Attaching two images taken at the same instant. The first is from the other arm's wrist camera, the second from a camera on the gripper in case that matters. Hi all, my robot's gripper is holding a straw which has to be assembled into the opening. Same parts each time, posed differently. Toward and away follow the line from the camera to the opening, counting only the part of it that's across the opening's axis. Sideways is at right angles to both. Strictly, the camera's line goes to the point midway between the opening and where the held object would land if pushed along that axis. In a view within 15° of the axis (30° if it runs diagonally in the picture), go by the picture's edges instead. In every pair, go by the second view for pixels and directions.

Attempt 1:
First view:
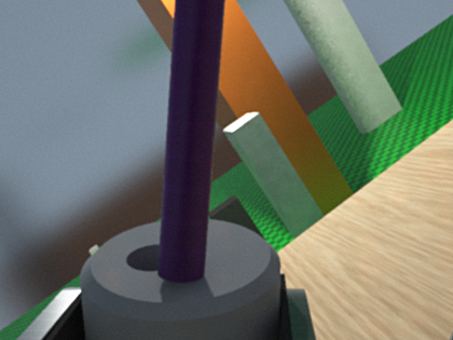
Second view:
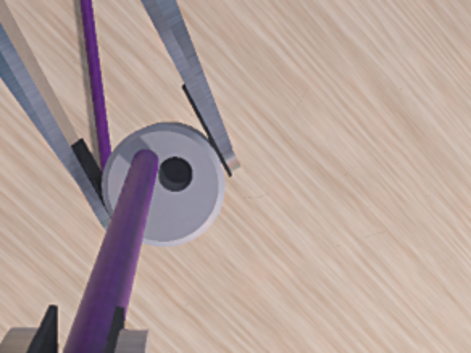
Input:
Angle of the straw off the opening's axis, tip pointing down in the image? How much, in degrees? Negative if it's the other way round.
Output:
-10.0
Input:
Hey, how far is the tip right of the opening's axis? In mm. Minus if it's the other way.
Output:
-10.6
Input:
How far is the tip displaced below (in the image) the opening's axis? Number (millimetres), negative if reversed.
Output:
-4.6
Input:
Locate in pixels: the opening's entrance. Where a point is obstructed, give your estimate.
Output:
(175, 174)
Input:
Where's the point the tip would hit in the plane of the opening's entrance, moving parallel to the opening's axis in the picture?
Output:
(146, 161)
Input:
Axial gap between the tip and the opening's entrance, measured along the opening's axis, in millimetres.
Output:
1.0 mm

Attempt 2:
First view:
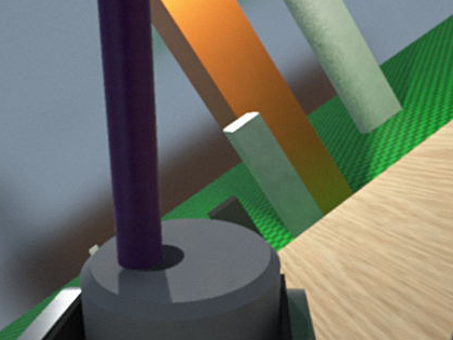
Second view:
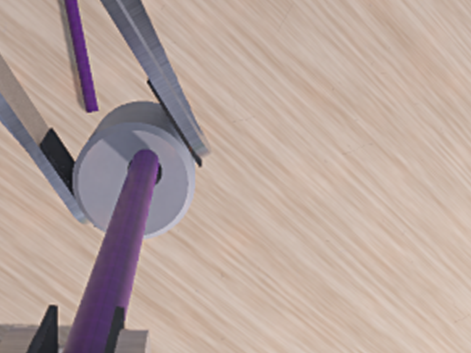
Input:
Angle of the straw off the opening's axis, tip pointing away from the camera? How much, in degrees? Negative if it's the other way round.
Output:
0.0
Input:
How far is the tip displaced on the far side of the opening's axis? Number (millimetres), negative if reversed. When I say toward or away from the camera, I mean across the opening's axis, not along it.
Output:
-4.1
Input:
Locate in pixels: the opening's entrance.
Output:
(144, 171)
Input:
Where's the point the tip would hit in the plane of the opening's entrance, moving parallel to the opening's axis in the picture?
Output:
(146, 160)
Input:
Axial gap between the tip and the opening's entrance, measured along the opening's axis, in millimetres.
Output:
1.3 mm

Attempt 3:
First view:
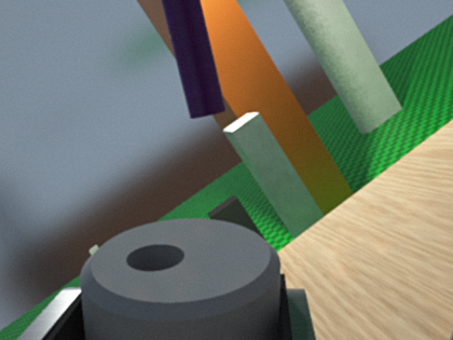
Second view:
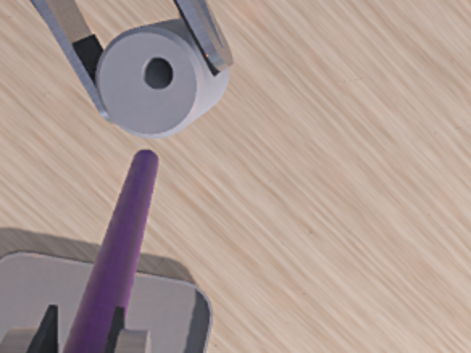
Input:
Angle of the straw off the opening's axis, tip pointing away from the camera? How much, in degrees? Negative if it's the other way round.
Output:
12.7
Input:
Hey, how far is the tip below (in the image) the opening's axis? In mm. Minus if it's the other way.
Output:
26.0
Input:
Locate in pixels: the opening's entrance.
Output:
(157, 73)
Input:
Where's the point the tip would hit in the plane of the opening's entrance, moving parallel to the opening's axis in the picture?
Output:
(168, 144)
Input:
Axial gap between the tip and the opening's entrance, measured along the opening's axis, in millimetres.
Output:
27.6 mm

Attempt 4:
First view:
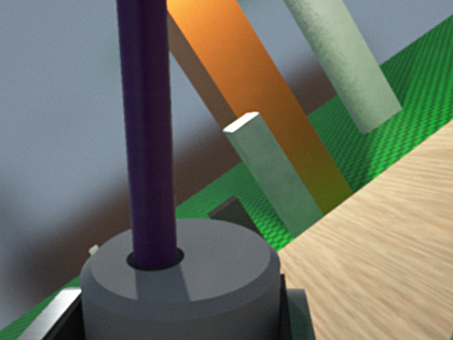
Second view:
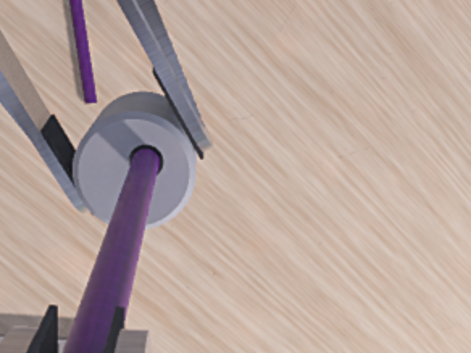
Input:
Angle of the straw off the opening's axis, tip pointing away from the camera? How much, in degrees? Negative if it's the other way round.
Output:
0.0
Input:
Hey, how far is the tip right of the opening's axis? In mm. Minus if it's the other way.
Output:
0.0
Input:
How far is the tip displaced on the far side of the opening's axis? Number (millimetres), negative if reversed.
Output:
0.0
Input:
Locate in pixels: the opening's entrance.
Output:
(145, 161)
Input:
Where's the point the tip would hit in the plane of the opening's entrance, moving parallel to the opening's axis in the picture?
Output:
(145, 161)
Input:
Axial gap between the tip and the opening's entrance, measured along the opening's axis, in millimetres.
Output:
0.2 mm

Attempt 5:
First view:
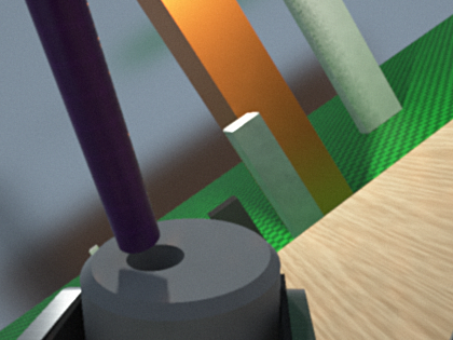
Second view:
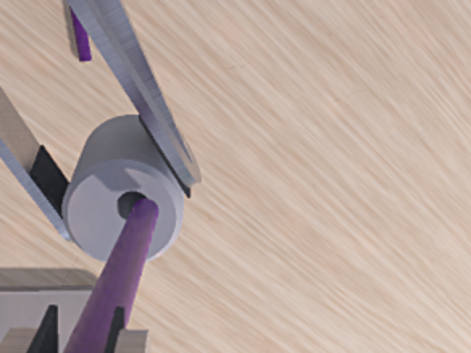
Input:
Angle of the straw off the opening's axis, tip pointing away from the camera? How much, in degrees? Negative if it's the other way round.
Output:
17.1
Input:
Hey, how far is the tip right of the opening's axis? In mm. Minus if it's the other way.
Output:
4.7
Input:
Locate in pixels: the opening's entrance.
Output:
(133, 206)
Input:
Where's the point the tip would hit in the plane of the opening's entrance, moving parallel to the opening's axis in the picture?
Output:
(146, 207)
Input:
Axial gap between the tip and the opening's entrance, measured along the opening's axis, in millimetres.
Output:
3.3 mm
